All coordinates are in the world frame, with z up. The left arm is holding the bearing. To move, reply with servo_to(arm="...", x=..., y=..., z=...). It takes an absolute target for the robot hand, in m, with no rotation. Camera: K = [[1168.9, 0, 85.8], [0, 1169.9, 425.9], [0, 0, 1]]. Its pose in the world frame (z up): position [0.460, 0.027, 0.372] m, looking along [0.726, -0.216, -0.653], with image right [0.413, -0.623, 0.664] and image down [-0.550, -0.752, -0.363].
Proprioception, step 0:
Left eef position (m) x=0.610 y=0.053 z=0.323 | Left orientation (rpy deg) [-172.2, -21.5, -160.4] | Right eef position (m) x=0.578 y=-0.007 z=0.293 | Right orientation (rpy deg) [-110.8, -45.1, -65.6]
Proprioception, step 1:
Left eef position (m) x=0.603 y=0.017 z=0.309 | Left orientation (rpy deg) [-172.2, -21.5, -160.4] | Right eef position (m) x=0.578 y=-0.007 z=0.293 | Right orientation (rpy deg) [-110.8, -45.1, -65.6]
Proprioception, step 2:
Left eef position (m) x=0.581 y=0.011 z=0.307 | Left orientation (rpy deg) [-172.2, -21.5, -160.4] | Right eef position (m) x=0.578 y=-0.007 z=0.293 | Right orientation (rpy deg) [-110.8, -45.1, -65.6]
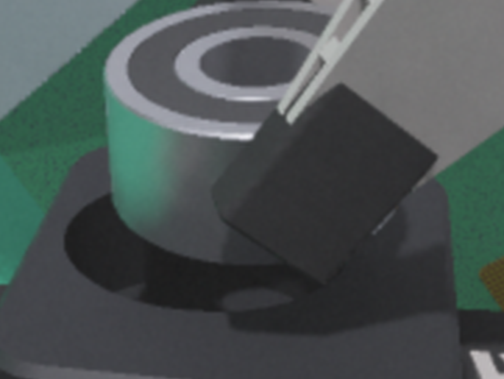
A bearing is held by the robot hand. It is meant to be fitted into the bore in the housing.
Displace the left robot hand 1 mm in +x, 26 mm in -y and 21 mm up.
servo_to(arm="left", x=0.582, y=-0.015, z=0.328)
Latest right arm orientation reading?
[-110.8, -45.1, -65.6]
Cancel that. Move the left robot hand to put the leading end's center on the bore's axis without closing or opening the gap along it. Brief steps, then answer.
Now at x=0.581 y=0.011 z=0.307
Move by x=-0.003 y=0.003 z=-0.004
x: 0.581 - 0.003 = 0.578
y: 0.011 + 0.003 = 0.014
z: 0.307 - 0.004 = 0.303
Final answer: servo_to(arm="left", x=0.578, y=0.014, z=0.303)
